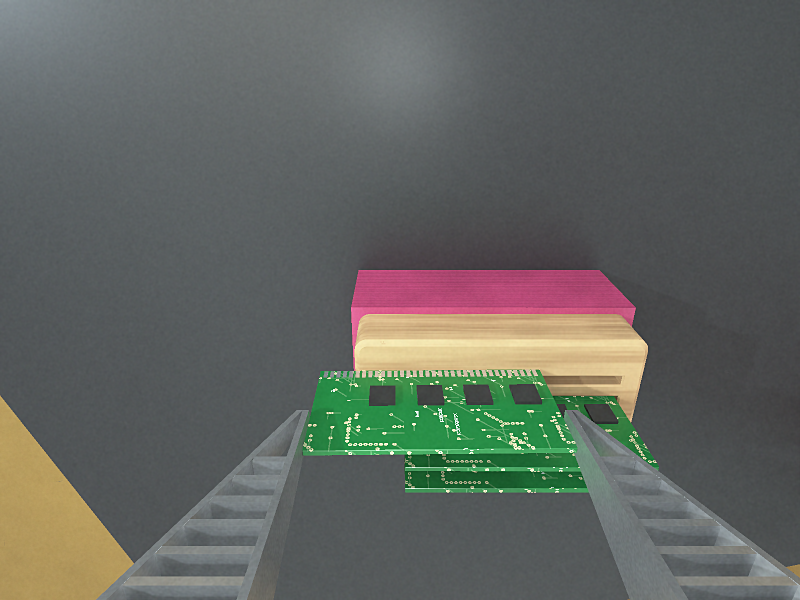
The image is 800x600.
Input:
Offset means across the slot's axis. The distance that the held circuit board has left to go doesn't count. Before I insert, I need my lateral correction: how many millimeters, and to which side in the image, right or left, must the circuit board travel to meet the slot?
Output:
24.9 mm, right
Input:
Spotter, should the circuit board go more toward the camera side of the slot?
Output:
No
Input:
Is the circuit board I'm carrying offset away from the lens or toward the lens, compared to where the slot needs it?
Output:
It's offset toward the lens.
